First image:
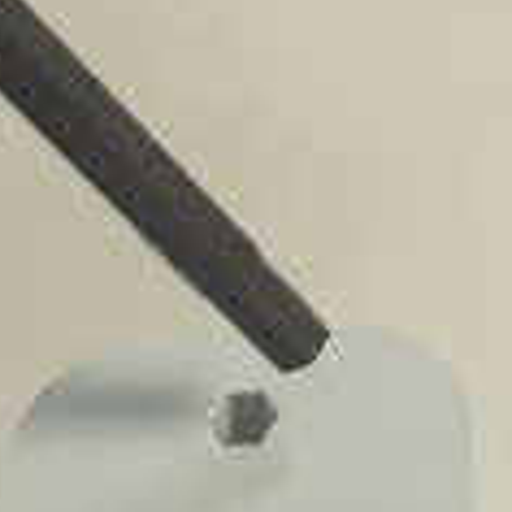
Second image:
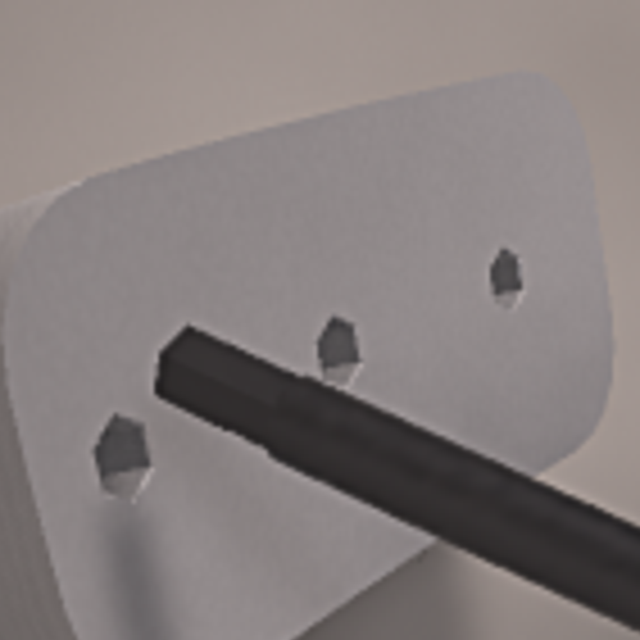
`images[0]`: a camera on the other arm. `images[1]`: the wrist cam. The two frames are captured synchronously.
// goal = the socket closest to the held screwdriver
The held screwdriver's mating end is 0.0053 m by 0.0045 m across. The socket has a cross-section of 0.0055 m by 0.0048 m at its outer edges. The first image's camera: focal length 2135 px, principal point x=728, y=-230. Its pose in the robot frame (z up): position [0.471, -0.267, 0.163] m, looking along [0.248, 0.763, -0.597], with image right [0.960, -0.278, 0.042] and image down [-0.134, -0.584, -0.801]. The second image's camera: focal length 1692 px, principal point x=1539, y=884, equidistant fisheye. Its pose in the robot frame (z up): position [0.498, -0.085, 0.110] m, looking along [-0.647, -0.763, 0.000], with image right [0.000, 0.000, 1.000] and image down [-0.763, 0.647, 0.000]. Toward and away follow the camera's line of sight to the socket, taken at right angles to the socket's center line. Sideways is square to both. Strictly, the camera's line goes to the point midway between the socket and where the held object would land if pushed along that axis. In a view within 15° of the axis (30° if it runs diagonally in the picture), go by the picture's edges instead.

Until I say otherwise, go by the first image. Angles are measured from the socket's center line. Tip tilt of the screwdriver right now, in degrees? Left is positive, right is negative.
-27°
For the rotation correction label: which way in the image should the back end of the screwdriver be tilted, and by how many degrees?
Right, 27°
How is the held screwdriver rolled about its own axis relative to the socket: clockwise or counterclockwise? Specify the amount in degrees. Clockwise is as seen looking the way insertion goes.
4° clockwise
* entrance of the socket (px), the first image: x=241, y=417
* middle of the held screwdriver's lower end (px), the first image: x=302, y=346
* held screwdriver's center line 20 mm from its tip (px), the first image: x=151, y=191
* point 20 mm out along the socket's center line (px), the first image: x=215, y=244
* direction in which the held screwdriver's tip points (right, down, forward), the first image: [0.42, 0.70, 0.58]
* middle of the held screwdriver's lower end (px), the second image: x=176, y=363
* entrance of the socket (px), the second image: x=124, y=458
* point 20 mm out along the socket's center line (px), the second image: x=345, y=417
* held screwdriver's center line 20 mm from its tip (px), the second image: x=420, y=478
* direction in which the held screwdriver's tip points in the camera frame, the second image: [-0.89, -0.40, -0.22]
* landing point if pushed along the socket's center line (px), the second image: x=100, y=381
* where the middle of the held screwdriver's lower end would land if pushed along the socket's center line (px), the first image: x=310, y=407
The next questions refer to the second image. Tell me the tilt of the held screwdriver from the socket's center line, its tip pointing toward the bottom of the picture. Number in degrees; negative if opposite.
-27
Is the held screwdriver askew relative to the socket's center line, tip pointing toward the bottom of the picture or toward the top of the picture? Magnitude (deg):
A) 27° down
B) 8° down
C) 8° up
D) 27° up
D
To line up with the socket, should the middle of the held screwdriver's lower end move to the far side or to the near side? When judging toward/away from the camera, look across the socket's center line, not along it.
far side
